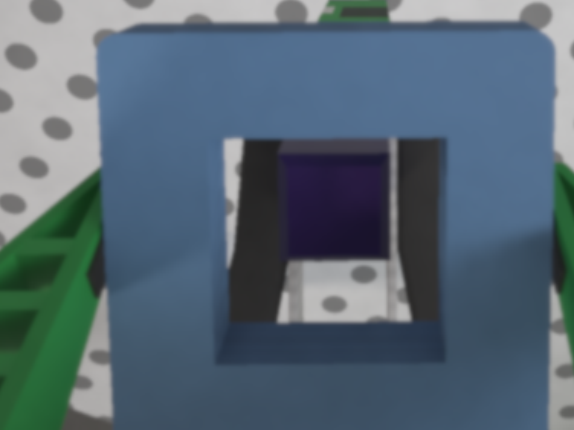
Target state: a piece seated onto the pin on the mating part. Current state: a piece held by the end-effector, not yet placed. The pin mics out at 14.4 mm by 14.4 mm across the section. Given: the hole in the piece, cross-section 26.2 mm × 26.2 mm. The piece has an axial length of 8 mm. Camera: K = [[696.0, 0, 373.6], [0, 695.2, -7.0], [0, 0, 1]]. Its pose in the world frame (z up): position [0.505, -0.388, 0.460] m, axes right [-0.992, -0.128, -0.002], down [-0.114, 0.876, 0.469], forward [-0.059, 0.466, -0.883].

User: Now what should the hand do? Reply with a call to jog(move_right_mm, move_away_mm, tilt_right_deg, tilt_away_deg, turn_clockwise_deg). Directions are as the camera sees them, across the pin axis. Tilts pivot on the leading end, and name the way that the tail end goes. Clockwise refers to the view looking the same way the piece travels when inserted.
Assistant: jog(0.0, 0.0, 0, 0, 0)
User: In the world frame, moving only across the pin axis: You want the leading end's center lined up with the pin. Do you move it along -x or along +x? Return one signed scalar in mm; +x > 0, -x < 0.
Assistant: 0
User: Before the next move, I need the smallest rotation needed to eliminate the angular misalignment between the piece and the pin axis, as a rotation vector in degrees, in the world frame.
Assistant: [0, 0, 0]
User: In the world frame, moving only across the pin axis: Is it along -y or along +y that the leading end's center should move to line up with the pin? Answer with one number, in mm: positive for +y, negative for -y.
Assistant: 0
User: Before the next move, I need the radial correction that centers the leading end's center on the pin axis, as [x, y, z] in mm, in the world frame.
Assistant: [0.0, 0.0, 0.0]
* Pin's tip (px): [334, 211]
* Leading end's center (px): [332, 221]
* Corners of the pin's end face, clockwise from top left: [286, 166], [380, 165], [381, 256], [288, 256]
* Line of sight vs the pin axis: 23°
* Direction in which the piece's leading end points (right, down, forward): [0.00, -0.10, 1.00]
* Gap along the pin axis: 3 mm
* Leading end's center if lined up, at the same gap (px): [332, 221]
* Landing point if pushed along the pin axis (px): [334, 211]
